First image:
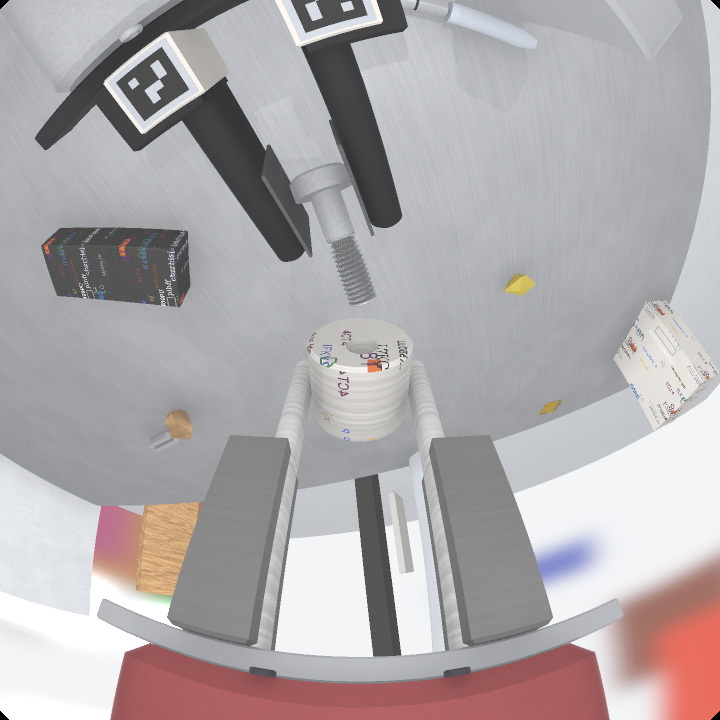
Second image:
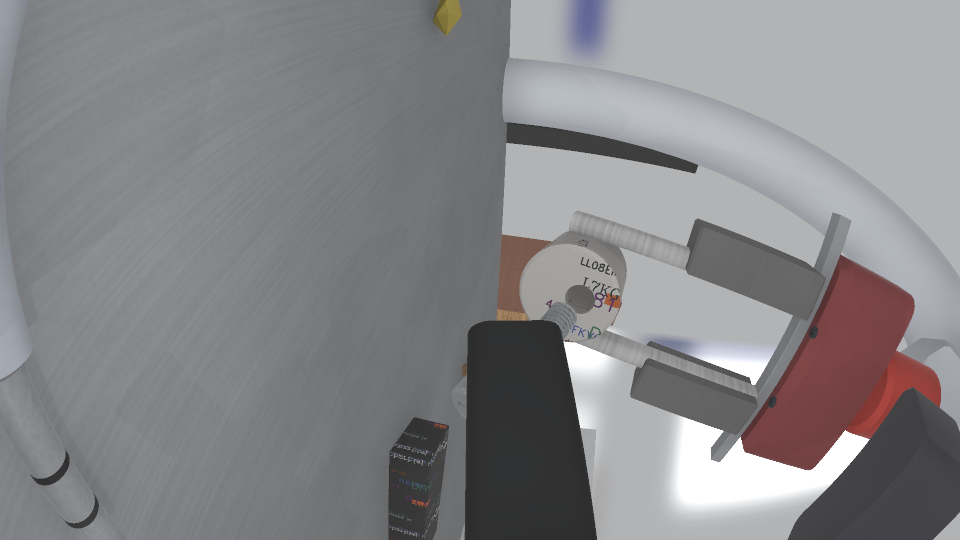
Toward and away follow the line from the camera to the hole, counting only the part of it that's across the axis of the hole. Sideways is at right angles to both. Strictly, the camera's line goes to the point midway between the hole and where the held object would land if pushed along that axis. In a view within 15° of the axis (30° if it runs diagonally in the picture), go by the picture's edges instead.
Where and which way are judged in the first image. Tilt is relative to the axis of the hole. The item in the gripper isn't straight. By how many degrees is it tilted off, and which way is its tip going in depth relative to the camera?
9°, tip toward the camera

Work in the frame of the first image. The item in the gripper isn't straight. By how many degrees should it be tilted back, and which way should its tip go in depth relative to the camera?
9°, tip away from the camera

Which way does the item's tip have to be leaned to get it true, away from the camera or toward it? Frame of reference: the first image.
Away

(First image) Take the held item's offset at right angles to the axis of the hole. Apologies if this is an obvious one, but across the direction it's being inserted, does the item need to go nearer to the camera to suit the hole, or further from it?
nearer

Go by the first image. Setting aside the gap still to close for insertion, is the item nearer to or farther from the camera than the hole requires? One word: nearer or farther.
farther

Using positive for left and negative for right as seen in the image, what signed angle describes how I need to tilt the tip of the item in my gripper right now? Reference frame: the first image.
19°

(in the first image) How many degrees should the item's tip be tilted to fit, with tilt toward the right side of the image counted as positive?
-19°

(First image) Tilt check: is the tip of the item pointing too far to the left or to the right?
right
